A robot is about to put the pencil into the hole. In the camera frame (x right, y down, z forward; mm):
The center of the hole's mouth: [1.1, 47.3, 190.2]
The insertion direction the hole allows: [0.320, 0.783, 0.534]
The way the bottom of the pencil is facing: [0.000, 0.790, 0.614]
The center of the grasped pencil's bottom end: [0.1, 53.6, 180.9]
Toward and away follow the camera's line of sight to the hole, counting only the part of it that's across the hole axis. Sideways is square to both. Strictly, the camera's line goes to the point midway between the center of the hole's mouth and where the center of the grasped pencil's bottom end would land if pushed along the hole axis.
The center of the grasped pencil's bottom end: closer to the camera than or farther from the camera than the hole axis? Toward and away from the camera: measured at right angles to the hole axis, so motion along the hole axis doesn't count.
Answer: closer

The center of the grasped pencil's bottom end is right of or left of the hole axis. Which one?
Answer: left

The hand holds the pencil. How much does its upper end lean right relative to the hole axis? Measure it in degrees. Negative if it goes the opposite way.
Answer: 16

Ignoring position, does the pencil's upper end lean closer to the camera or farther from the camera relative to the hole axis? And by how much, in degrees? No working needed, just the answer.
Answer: 10° closer
